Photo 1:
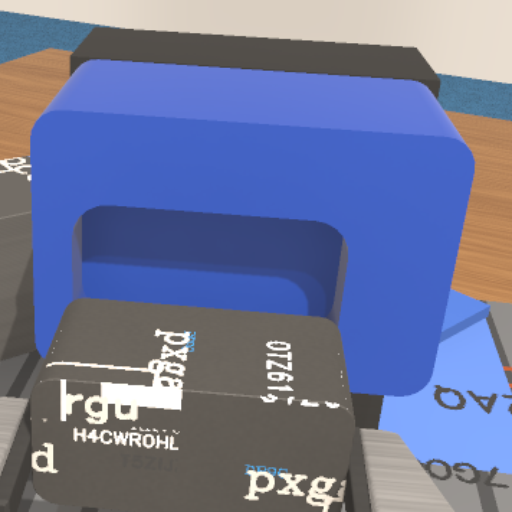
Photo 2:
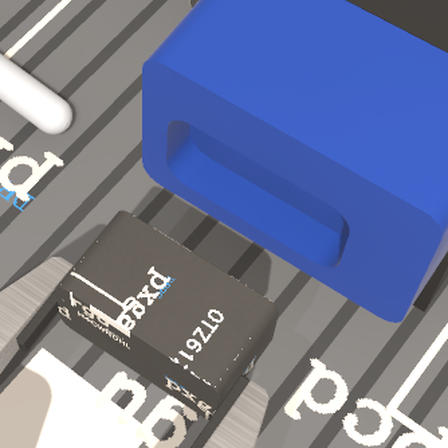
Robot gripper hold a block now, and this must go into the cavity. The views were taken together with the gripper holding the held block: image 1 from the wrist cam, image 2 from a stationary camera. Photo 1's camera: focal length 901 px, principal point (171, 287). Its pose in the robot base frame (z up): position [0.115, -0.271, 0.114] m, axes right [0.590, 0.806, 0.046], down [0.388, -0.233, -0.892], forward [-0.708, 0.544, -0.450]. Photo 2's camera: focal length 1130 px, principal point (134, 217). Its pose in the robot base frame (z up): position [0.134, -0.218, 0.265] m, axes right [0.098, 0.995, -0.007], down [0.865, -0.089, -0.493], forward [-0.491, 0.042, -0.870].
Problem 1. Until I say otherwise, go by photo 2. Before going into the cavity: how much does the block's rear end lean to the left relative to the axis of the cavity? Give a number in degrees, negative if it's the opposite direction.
0
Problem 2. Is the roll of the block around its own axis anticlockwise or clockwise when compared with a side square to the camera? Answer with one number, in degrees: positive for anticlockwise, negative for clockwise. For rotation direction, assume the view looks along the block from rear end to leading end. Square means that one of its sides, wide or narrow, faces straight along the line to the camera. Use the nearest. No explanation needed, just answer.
14
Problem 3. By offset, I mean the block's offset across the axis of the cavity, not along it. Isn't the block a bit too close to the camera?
No
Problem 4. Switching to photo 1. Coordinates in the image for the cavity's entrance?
(206, 282)
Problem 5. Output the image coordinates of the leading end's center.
(198, 365)
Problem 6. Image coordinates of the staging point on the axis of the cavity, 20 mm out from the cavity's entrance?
(199, 339)
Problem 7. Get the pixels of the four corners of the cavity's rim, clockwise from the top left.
(72, 202), (353, 223), (333, 358), (72, 336)
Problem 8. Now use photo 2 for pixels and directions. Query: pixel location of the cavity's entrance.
(253, 194)
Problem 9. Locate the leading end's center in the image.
(195, 275)
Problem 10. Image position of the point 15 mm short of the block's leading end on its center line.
(156, 326)
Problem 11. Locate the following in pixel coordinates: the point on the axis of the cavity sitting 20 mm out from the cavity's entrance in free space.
(204, 258)
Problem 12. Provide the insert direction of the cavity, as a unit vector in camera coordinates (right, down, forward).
[0.58, -0.71, 0.40]
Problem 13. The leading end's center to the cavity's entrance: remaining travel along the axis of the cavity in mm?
23.5 mm
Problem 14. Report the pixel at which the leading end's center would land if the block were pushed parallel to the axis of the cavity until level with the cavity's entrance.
(252, 200)
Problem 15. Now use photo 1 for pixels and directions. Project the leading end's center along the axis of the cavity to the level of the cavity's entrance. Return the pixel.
(206, 296)
